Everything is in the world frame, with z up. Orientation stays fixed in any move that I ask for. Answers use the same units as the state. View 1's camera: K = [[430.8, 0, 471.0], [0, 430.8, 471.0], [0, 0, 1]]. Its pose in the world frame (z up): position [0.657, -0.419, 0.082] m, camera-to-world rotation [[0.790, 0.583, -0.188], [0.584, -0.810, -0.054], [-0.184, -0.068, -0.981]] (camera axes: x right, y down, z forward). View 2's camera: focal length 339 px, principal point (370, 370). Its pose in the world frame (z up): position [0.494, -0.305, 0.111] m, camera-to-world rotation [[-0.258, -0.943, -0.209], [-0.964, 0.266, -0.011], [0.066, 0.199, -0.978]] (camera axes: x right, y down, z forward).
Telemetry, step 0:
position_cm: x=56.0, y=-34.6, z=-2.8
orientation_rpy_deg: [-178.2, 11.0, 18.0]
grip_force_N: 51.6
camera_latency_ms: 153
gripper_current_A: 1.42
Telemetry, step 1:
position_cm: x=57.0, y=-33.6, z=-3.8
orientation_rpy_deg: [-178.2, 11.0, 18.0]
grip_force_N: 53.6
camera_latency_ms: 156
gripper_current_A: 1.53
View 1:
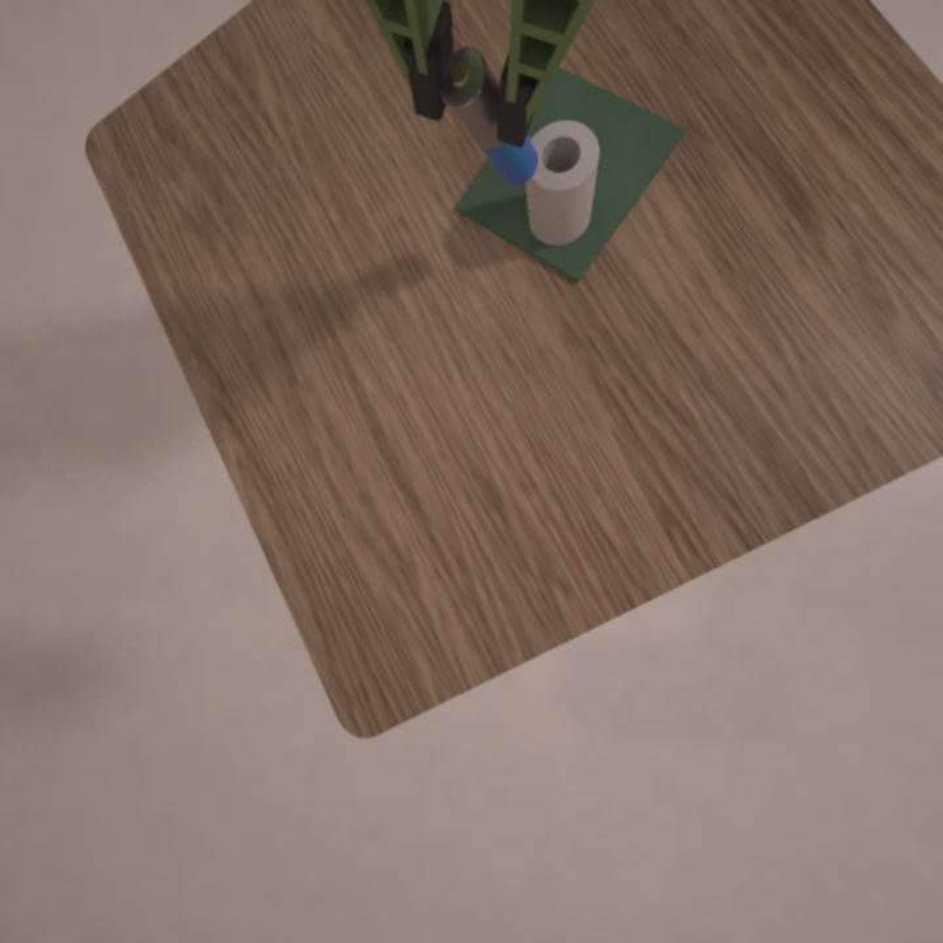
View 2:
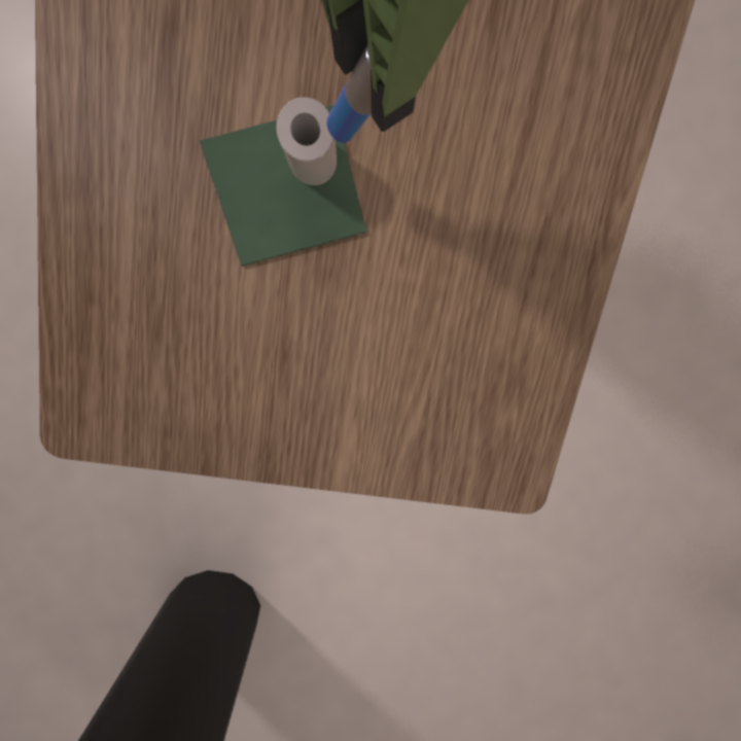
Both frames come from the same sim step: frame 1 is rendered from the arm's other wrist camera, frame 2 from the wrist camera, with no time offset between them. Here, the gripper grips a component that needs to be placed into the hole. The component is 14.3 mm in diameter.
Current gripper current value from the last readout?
1.53 A
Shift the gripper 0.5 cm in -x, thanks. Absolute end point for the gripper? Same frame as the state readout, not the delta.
x=56.5, y=-33.6, z=-3.8
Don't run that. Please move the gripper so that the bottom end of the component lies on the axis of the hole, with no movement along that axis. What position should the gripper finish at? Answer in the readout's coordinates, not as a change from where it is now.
x=57.7, y=-31.9, z=-3.8
